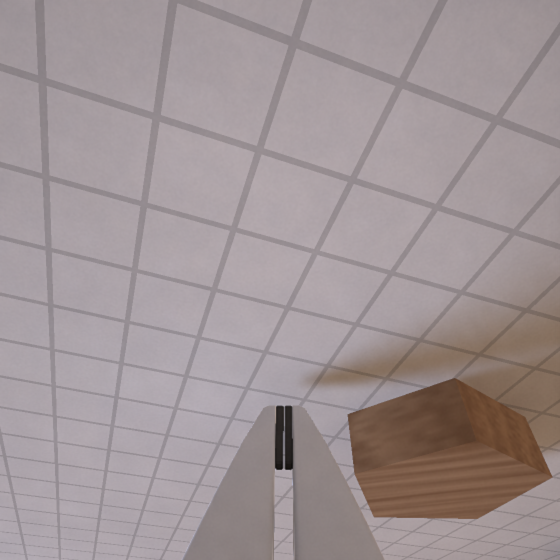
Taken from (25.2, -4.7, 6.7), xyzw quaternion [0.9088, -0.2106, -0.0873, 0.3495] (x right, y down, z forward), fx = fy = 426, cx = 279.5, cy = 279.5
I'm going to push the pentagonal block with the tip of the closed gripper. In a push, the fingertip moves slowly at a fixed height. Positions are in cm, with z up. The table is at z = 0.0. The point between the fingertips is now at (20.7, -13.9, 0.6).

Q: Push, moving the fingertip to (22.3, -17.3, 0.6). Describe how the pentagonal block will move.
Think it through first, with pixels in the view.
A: The push goes from (284, 409) to (381, 450).
In the view, it goes mostly right.
The center of mass is at (436, 458). Projected to the push's height, it's at (434, 448).
The push's line passes below the center of mass.
Pushing right, below the center of mass, turns it counterclockwise.
Answer: It slides, and turns counterclockwise by about 20° (seen from above).
